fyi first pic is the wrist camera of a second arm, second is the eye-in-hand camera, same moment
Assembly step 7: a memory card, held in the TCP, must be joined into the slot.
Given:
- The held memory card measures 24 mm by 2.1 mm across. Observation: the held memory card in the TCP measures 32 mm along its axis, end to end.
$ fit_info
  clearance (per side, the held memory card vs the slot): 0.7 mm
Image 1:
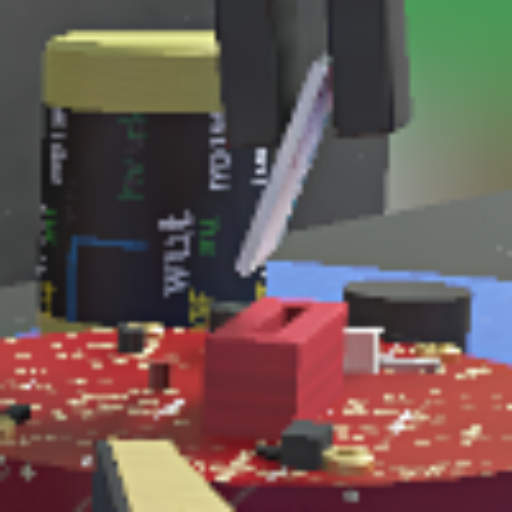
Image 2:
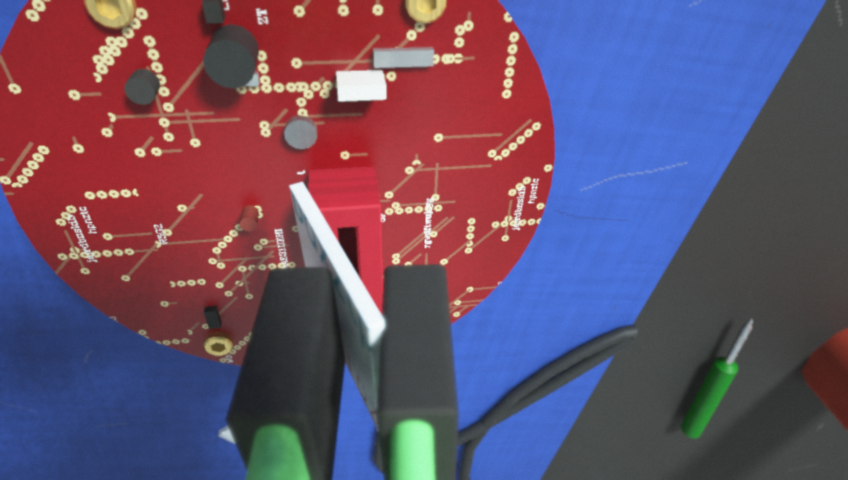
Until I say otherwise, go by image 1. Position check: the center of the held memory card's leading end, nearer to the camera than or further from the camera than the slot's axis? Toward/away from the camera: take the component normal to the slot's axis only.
further
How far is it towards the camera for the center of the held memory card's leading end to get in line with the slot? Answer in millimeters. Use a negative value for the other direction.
16.5
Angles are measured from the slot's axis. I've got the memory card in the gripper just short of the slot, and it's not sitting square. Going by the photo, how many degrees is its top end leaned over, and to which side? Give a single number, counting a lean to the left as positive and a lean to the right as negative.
-17°
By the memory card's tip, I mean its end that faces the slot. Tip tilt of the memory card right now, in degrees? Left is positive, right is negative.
+17°
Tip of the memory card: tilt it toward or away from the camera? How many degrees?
Toward, 6°
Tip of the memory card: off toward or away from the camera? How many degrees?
Away, 6°
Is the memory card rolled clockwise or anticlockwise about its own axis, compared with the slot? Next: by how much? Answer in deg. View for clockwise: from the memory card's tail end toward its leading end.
2 deg anticlockwise
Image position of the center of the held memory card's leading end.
(256, 259)
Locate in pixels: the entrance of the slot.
(279, 318)
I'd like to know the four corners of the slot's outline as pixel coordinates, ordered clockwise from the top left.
(246, 332), (285, 303), (309, 305), (272, 334)
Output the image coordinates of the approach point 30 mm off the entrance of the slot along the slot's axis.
(290, 106)
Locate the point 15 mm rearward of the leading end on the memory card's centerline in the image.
(292, 165)
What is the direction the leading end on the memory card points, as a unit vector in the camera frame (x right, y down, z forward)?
[-0.28, 0.88, 0.39]
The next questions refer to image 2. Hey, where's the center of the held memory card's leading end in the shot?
(306, 240)
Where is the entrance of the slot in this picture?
(350, 279)
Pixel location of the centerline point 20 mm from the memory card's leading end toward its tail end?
(348, 320)
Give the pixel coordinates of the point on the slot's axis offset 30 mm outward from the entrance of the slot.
(360, 407)
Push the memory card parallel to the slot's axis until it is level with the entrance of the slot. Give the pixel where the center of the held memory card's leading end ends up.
(306, 219)
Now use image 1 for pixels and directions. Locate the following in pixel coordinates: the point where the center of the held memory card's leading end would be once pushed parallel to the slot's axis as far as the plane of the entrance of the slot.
(254, 298)
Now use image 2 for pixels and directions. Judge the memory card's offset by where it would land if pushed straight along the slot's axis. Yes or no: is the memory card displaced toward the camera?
Yes
